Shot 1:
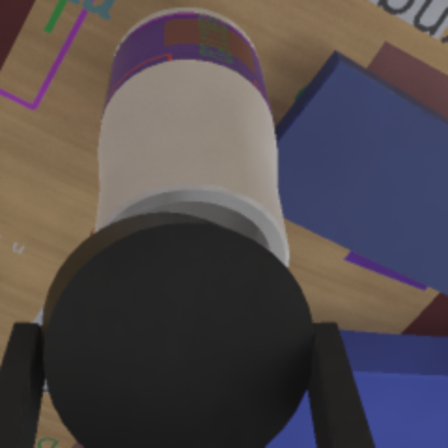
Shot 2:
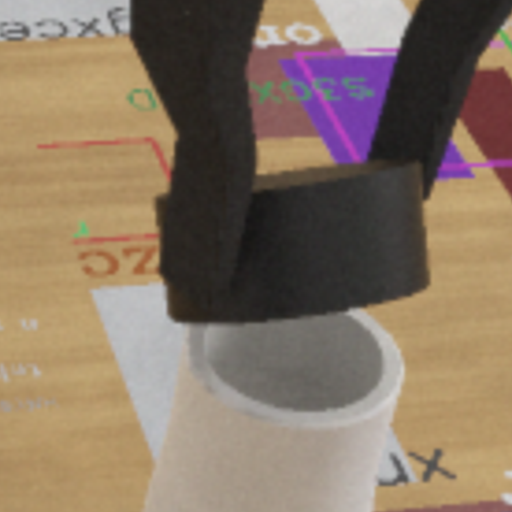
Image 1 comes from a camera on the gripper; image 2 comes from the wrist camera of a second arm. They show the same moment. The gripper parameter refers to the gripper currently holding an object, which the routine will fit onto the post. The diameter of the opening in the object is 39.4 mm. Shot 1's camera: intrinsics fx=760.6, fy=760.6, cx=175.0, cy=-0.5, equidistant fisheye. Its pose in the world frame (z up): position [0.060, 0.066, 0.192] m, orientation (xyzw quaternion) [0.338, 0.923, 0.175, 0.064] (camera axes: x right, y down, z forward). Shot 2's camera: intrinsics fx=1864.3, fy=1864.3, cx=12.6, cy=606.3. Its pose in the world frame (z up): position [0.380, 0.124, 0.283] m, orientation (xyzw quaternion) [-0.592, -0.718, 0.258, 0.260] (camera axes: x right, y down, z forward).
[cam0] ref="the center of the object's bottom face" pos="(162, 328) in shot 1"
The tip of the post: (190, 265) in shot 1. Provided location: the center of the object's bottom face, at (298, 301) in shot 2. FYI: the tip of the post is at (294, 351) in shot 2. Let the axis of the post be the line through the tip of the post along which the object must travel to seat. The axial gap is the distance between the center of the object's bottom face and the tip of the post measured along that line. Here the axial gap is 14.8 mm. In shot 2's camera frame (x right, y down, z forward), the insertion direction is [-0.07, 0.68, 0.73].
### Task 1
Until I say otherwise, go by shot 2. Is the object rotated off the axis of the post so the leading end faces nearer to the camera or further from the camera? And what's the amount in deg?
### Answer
29 deg nearer
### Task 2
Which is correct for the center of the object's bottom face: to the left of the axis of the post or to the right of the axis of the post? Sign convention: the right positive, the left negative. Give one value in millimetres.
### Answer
-1.2
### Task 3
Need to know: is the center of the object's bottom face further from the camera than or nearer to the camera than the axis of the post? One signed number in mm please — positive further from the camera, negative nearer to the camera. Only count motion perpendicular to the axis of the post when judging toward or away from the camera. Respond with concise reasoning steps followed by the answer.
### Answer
Shot 2: leading end at (298, 301), post at (294, 351)
Shot 1: leading end at (162, 328), post at (190, 265)
Let g be the gap along the axis, d the offset away from shot 2's camera, and s the offset to the right in shot 2
s ≈ -1.2 mm
In shot 2 it looks 8.2 mm out along the axis: 0.79 g + 0.62 d = 8.2
In shot 1 it looks 11.4 mm out along the axis: 0.66 g - 0.42 d + 0.62 s = 11.4
Solving: g = 14.8 mm, d = -5.6 mm
Answer: -5.6
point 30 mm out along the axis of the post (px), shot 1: (193, 383)
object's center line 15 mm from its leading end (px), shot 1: (177, 349)
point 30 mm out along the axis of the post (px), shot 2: (326, 206)
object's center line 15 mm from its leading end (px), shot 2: (288, 209)
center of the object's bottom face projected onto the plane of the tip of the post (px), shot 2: (282, 370)
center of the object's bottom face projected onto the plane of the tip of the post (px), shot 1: (163, 274)
